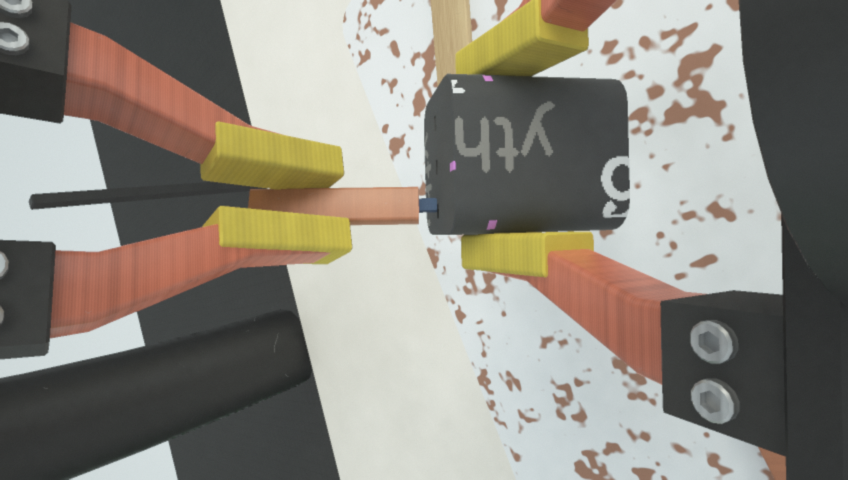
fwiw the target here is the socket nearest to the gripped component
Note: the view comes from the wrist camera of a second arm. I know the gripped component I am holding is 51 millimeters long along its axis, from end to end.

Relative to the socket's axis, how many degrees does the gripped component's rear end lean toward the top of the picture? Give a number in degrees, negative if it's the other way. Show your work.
Tip at (436, 205)
50 mm back along its center line: (254, 207)
If it were straight, that would be at (244, 209)
The difference has a component of 1.3 px toward the top of the picture
At about 3.79 px/mm, that's 1.3 / 3.79 = 0.3 mm
Its rear end leans asin(0.3 / 50) = 0° that way
=> 0
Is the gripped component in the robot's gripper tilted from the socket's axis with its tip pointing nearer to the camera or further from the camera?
Nearer
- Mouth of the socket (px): (437, 211)
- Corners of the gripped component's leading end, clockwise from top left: (436, 197), (437, 210), (436, 212), (436, 200)
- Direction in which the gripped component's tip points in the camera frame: [1.00, -0.01, -0.01]
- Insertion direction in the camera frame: [0.98, -0.03, 0.17]
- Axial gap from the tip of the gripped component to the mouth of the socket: 0.4 mm
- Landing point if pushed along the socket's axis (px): (438, 205)
